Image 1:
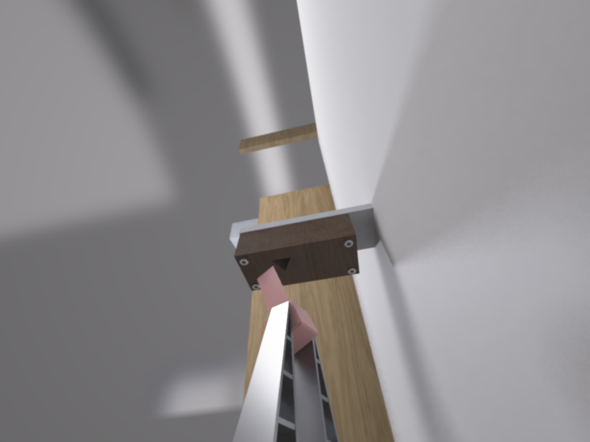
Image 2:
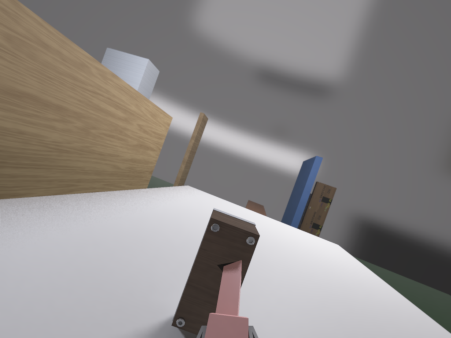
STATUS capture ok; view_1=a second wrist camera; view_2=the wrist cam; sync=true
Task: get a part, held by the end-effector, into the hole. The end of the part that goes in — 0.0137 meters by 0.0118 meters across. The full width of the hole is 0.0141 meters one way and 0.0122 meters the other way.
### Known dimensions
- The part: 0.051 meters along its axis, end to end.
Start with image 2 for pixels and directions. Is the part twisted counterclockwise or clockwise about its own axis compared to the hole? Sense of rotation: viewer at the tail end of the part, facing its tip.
Counterclockwise

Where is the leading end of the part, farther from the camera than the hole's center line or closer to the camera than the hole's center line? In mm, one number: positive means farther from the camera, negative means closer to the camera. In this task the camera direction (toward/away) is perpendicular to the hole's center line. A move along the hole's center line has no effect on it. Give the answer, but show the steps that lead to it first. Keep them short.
Image 2: tip at [235, 267], hole at [227, 268]
Image 1: tip at [268, 275], hole at [282, 263]
Let g be the gap along the axis, d the offset away from image 2's camera, and s the offset to the right in image 2
s ≈ 5.7 mm
In image 2 it looks -1.0 mm out along the axis: 0.47 g + 0.88 d - 0.04 s = -1.0
In image 1 it looks 8.2 mm out along the axis: 0.71 g - 0.43 d - 0.55 s = 8.2
Solving: g = 11.7 mm, d = -7.1 mm
Answer: -7.1

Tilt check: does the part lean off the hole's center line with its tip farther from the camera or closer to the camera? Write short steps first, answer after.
Tip at [235, 267]
30 mm back along its center line: [230, 315]
If it were straight, that would be at [238, 298]
The difference has a component of 19.9 px farther from the camera
At about 1.97 px/mm, that's 19.9 / 1.97 = 10.1 mm
Its tail end leans asin(10.1 / 30) = 20° that way, so its tip points closer to the camera
Answer: Closer
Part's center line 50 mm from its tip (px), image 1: [296, 339]
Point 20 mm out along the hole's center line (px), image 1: [281, 285]
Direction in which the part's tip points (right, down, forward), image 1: [-0.38, -0.48, 0.79]
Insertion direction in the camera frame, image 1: [-0.02, -0.59, 0.81]
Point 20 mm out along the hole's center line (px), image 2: [227, 286]
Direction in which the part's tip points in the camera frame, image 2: [0.13, -0.34, 0.93]
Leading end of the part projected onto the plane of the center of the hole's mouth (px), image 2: [234, 258]
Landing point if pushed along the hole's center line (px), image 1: [269, 262]

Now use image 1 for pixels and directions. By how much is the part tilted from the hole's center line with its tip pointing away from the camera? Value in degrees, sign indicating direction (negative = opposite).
7
